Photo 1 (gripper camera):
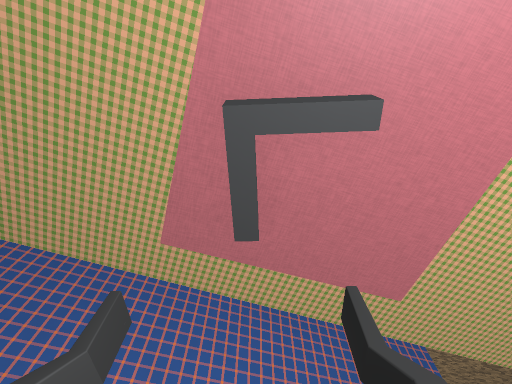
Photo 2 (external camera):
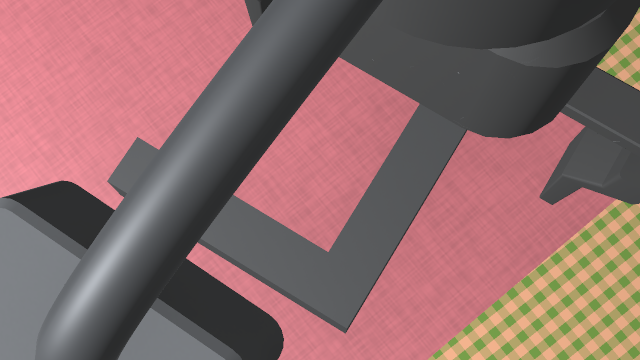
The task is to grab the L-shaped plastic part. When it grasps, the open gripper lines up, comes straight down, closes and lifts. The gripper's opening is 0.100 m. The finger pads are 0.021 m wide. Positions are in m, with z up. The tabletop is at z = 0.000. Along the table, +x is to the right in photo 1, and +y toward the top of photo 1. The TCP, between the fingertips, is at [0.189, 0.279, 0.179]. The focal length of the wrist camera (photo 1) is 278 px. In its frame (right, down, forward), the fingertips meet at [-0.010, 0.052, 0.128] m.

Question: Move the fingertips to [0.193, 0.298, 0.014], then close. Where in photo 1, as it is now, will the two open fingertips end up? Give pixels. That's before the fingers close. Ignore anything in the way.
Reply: [198, 151] and [302, 148]

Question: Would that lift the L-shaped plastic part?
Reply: Yes.
